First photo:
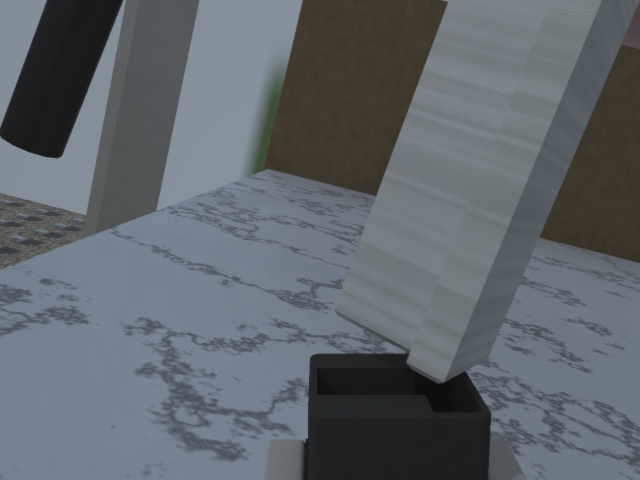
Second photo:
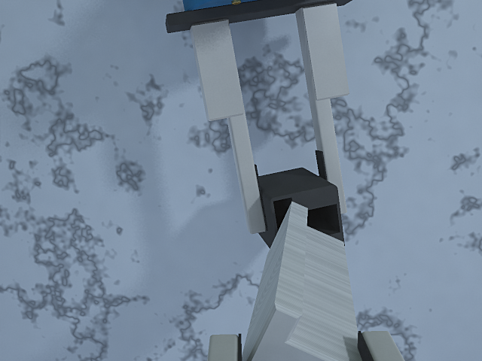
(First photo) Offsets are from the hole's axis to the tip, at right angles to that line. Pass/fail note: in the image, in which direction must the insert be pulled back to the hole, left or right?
Left
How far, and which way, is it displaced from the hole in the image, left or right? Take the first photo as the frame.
2.8 mm right
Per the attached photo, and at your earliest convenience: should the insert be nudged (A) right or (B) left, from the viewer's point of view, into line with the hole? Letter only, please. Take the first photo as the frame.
B
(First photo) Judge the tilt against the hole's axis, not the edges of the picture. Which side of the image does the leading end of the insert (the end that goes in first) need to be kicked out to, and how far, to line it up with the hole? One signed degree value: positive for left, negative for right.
-19°
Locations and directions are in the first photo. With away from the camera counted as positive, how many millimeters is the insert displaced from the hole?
6.1 mm
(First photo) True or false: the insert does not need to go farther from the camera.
True
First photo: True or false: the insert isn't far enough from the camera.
False
